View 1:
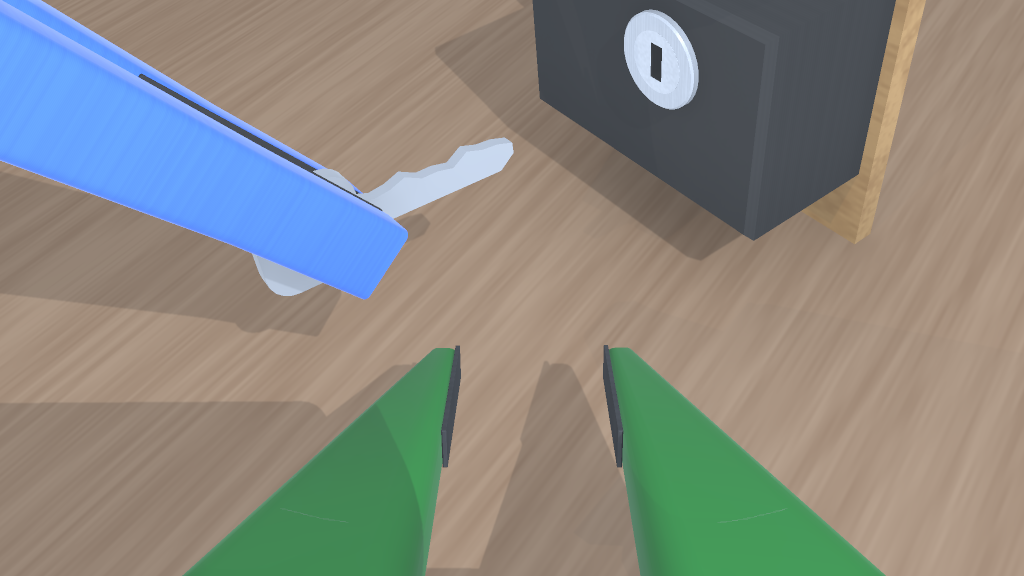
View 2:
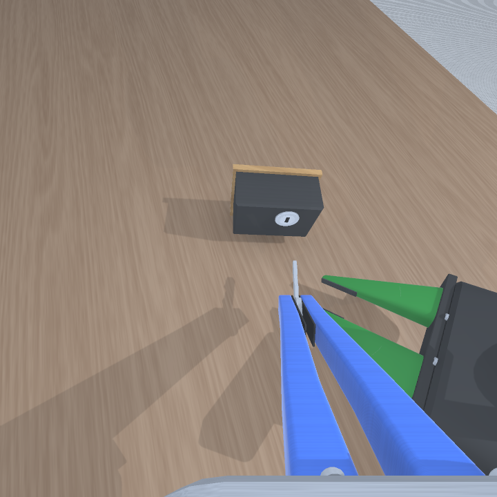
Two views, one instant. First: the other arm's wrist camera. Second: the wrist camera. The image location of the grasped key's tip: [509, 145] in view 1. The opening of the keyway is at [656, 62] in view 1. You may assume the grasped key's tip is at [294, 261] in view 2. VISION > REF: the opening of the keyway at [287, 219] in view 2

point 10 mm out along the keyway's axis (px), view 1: [617, 82]
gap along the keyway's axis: 38 mm
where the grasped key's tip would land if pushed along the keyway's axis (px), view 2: [290, 219]

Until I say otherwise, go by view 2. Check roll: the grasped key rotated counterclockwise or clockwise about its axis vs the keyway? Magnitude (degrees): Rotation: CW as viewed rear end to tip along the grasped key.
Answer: 6° counterclockwise

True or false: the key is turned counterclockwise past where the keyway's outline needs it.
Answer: True
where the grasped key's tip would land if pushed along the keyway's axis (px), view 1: [665, 65]
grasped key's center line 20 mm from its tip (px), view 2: [295, 285]
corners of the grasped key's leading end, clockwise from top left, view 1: [504, 137], [512, 142], [513, 152], [506, 147]

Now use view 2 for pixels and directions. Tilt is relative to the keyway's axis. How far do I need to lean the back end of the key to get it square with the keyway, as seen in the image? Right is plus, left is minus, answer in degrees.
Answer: 3°

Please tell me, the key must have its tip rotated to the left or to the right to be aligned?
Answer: To the left.

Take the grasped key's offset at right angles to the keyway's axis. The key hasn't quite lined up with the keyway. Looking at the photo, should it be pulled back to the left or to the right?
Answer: It should be pulled back to the left.

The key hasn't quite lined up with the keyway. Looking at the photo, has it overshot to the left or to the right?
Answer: It has overshot to the right.
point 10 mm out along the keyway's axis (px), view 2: [288, 230]

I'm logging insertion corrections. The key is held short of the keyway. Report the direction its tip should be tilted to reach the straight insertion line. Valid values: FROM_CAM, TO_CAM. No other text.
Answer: TO_CAM

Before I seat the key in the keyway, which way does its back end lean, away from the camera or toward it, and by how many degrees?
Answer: Toward the camera, by 2 degrees.
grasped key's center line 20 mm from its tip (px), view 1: [411, 187]

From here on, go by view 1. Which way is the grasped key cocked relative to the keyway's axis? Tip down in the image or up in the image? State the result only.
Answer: down

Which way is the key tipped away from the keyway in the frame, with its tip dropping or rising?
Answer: dropping
